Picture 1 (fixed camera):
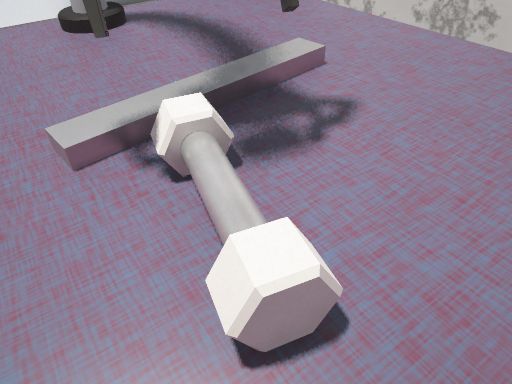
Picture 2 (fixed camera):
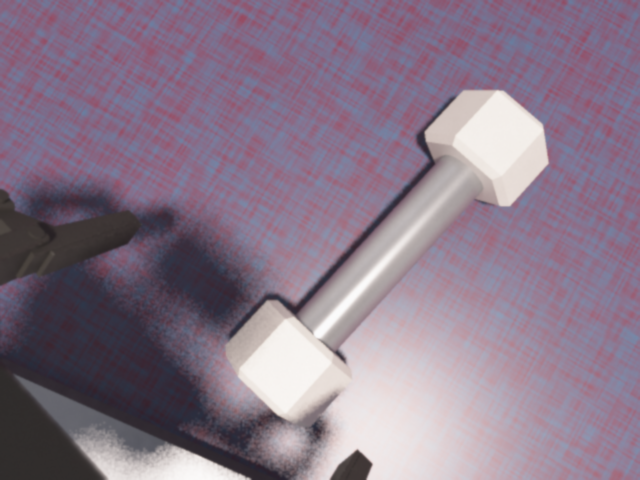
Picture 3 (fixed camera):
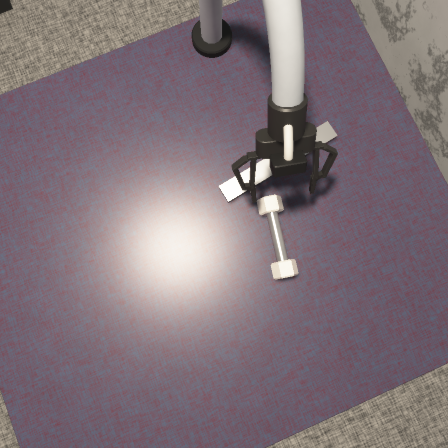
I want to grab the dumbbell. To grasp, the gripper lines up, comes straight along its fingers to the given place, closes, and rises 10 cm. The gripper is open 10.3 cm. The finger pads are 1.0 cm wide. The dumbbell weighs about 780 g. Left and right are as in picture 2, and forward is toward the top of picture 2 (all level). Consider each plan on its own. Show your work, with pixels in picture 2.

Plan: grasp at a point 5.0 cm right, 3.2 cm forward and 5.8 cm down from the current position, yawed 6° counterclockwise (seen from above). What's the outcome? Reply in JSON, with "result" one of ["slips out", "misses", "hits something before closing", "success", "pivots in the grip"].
Open fingertips: [282, 190] and [469, 339]
Their height above the table: 3.4 cm
Way in: clear.
The fingers overlap it by 0.3 cm from their tips.
They meet a corner or a slope.
That's too steep for friction to hold.
Answer: {"result": "slips out"}

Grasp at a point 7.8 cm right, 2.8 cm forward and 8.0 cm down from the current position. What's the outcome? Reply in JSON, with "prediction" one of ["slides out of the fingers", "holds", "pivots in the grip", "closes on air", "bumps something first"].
Open fingertips: [352, 200] and [512, 358]
Their height above the table: 1.3 cm
Way in: clear.
The fingers overlap it by 2.8 cm from their tips.
Width at the pads: 2.4 cm
Once gripped, the pads press on it head-on.
Weight: about 780 g
Center of mass: [389, 252]
The pads can hold that.
Answer: {"prediction": "holds"}

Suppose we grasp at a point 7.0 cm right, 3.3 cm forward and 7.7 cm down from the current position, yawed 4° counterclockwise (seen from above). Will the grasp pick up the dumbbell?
Open fingertips: [330, 194] and [501, 342]
Their height above the table: 1.5 cm
Way in: clear.
The fingers overlap it by 2.5 cm from their tips.
Width at the pads: 2.3 cm
Once gripped, the pads press on it head-on.
Weight: about 780 g
Center of mass: [389, 252]
The pads can hold that.
Answer: Yes.
